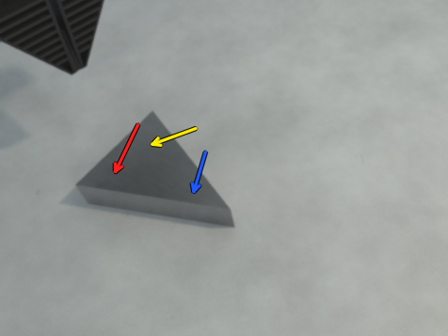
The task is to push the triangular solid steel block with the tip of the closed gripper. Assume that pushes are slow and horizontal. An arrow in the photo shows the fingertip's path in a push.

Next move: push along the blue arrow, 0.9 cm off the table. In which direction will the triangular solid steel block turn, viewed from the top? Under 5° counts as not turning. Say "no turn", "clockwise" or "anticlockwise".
clockwise

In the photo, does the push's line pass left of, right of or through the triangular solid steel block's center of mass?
Right of it

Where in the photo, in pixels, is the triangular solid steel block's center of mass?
[156, 175]

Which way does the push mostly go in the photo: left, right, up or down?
down
